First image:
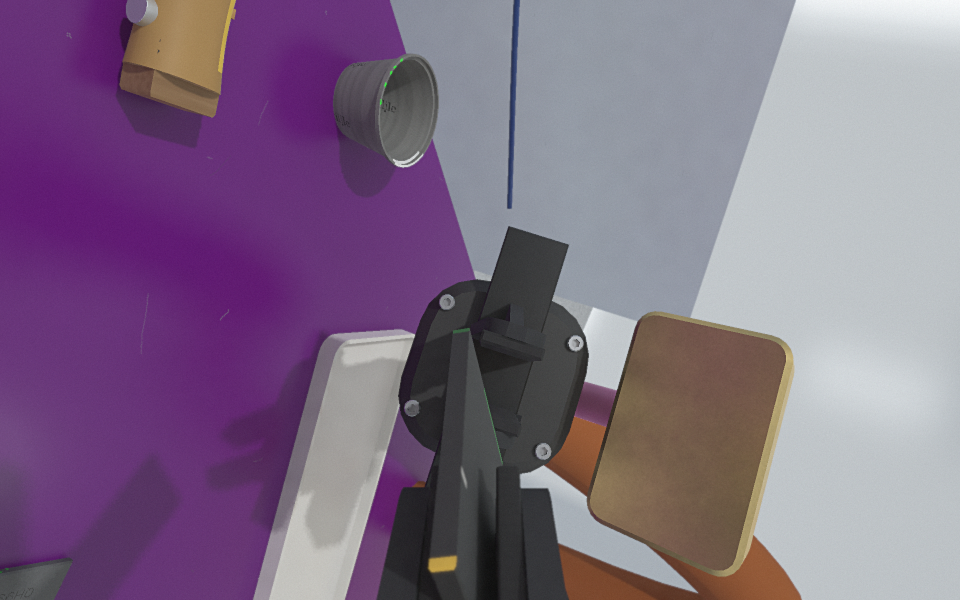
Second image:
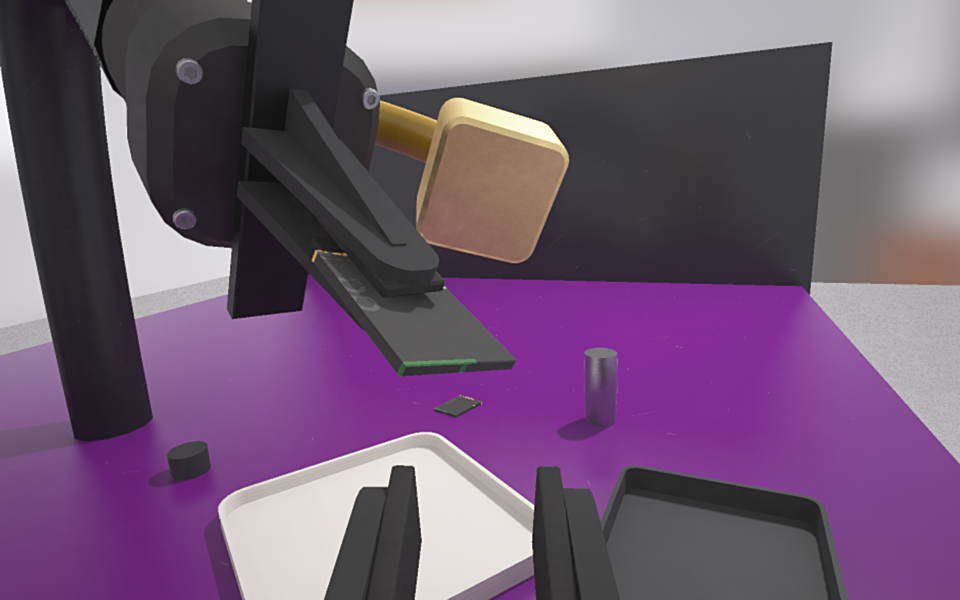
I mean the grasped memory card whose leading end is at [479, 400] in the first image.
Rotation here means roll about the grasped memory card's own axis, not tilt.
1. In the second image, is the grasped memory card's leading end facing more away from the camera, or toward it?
Toward
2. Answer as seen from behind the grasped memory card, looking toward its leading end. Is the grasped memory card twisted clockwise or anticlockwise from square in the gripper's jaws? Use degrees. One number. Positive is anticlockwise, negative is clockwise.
11
